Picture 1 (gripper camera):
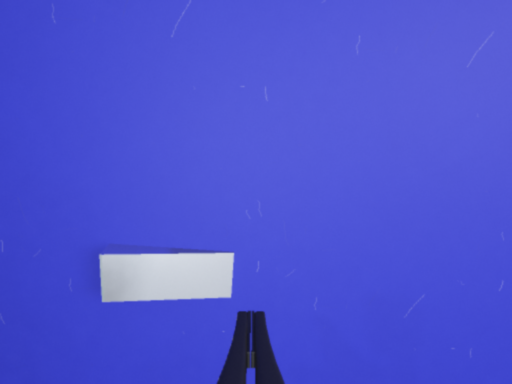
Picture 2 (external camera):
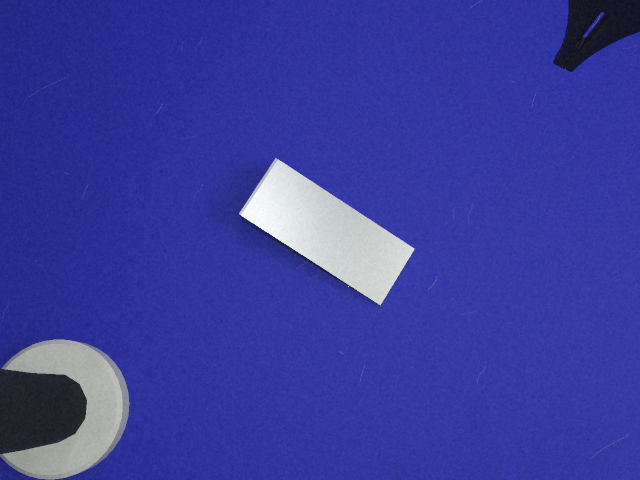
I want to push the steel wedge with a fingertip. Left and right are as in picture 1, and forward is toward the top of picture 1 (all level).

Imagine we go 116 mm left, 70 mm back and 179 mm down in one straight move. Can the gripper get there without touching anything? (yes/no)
no
